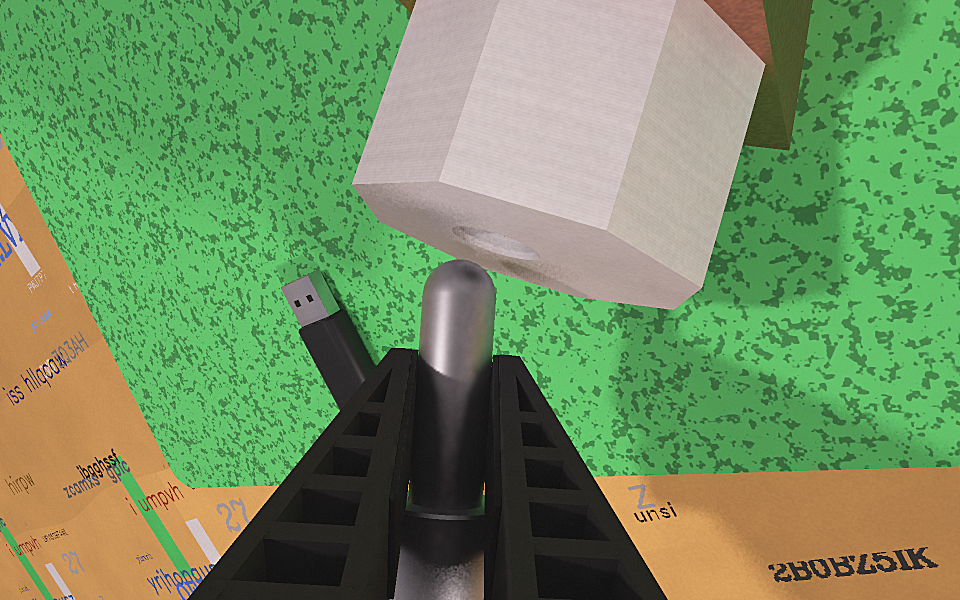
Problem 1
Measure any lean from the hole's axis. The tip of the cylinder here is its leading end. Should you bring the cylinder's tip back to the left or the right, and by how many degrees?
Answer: The right, 14°

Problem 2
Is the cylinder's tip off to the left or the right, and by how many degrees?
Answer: The left, 14°

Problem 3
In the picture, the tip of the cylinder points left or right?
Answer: left

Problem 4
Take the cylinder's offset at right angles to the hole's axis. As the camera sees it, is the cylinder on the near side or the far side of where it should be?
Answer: the far side

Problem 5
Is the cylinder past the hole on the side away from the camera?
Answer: Yes

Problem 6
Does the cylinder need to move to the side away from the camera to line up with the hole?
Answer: No

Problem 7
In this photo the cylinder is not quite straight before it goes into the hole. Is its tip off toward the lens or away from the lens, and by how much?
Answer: Toward the lens, 3°

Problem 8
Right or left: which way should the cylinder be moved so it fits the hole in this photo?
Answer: right

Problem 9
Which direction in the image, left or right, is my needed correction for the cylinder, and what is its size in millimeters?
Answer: Right, 4 mm
